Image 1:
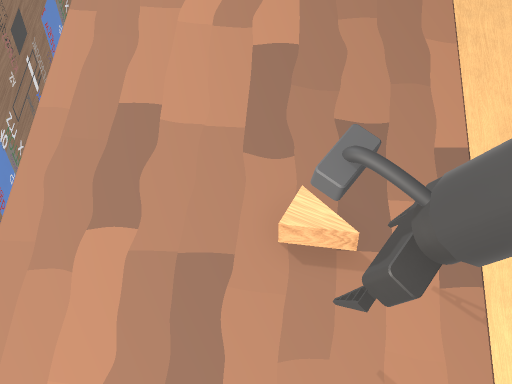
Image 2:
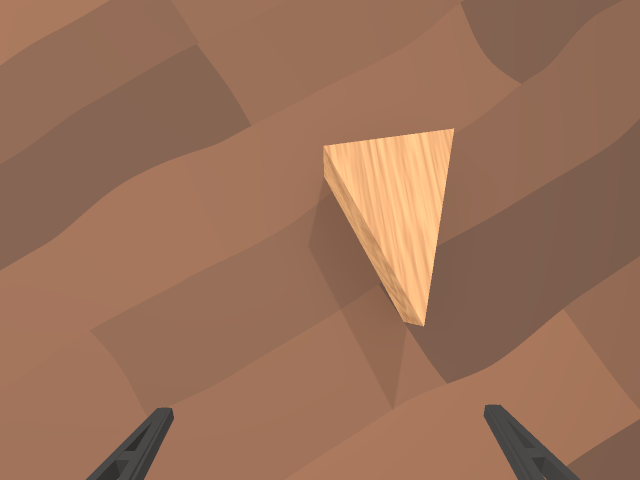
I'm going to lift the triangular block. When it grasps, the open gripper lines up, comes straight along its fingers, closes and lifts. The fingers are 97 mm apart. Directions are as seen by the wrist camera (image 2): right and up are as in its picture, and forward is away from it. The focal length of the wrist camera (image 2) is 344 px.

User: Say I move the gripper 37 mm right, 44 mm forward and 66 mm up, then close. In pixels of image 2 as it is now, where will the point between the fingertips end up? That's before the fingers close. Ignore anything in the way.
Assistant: (410, 212)

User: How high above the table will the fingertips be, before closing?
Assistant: 18 mm

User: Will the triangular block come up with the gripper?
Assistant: Yes

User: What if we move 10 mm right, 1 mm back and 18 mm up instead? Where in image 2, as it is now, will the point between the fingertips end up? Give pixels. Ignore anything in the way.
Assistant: (359, 354)

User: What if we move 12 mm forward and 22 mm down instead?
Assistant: (326, 457)

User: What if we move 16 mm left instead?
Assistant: (275, 411)

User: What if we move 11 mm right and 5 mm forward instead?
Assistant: (361, 404)

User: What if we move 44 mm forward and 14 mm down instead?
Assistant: (325, 393)

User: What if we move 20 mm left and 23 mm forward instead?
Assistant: (273, 381)

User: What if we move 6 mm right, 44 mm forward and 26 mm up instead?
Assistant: (338, 303)
